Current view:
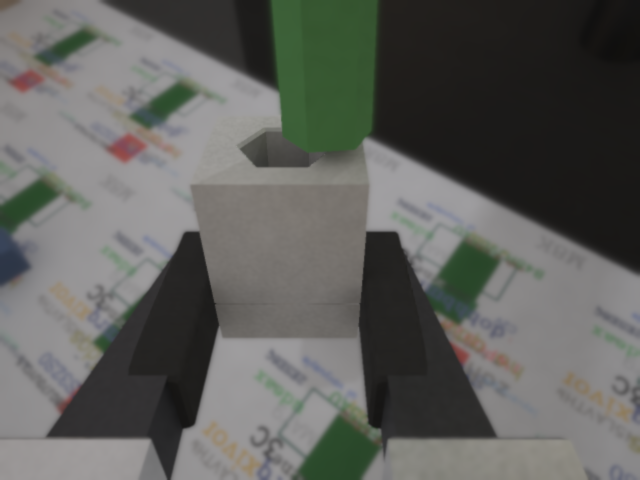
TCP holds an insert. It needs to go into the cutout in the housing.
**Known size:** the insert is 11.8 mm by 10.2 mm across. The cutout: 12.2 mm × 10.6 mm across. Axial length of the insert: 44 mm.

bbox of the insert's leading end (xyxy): [285, 117, 370, 152]
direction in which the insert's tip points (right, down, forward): [0.03, 0.79, 0.61]
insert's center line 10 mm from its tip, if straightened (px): x=328, y=55
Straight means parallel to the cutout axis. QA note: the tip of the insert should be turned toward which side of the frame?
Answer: Left
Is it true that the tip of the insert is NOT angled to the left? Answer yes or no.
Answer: yes
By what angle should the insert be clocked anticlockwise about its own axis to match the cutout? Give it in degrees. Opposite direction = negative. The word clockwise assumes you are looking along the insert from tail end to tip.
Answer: -5
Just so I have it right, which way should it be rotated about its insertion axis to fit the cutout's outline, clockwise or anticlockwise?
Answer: Clockwise
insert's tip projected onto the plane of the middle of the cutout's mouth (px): x=327, y=145
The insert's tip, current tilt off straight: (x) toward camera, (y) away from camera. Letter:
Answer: x
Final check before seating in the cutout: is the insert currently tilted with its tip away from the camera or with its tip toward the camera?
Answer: It is tilted with its tip 2° toward the camera.
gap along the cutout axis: 0.17 cm
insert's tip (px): x=327, y=133
